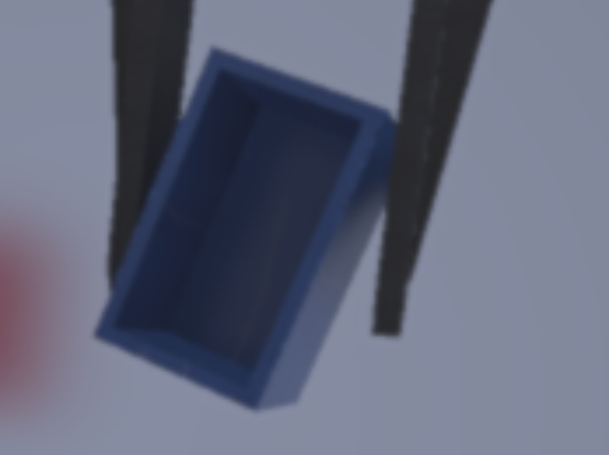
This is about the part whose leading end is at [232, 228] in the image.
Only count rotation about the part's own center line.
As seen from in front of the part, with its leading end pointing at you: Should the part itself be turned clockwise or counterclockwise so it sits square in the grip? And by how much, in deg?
counterclockwise, 17°

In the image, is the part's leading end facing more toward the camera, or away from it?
toward
